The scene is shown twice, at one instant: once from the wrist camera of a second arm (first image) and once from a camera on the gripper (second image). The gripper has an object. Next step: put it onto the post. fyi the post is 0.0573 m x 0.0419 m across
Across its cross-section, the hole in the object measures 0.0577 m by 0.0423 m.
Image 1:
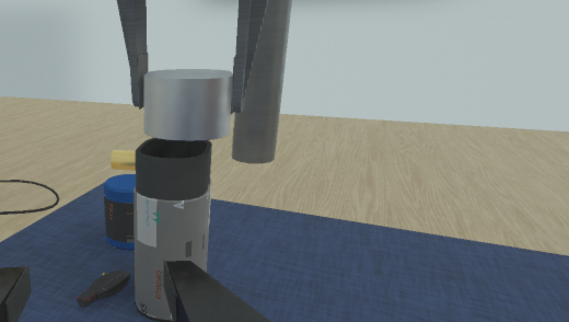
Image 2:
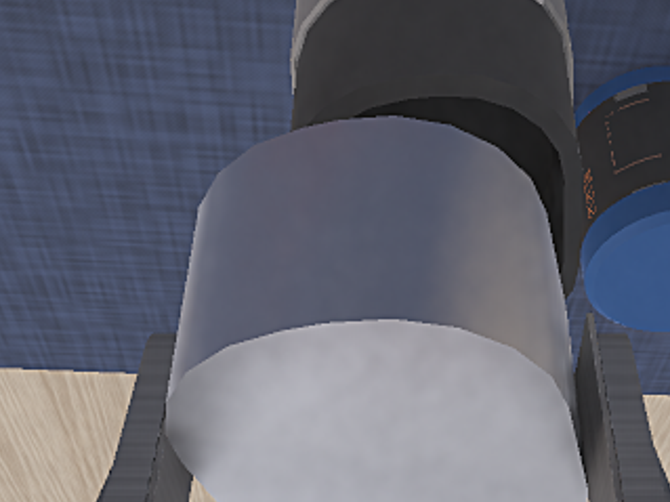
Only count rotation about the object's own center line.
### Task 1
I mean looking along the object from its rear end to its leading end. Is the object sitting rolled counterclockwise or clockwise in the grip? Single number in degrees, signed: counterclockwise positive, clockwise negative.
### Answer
14
